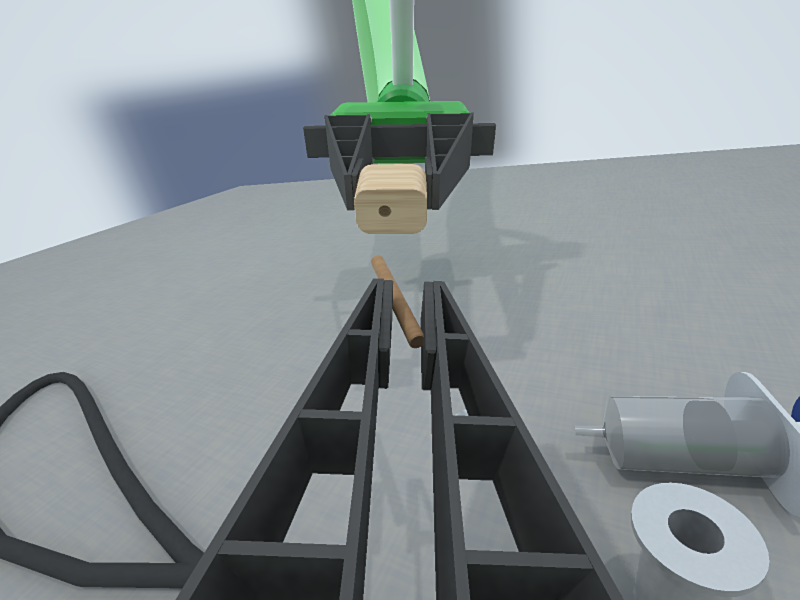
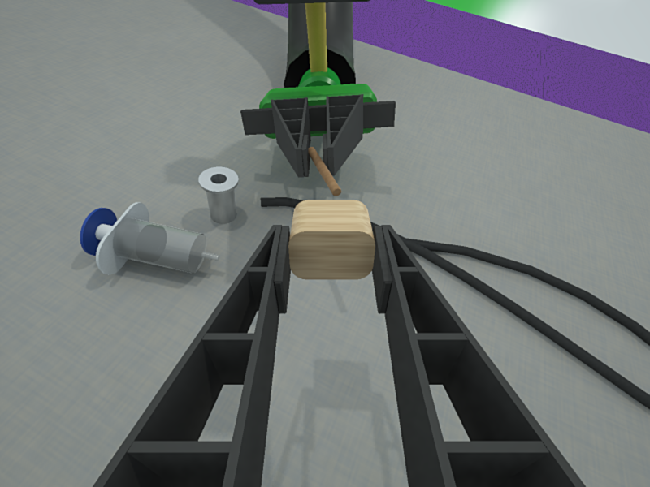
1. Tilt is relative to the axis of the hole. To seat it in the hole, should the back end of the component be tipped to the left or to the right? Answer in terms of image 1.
left
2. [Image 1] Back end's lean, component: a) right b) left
a
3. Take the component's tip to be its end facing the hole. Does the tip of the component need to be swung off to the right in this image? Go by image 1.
Yes.
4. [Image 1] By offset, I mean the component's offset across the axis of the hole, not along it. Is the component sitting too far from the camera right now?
Yes
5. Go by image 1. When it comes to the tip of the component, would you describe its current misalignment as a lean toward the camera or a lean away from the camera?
Away
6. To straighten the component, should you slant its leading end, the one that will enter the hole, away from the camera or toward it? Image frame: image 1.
toward
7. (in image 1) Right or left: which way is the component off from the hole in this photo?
It's off to the left.
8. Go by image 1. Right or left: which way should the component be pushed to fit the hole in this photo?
It should be pushed to the right.
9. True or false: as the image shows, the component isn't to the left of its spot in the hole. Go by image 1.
False
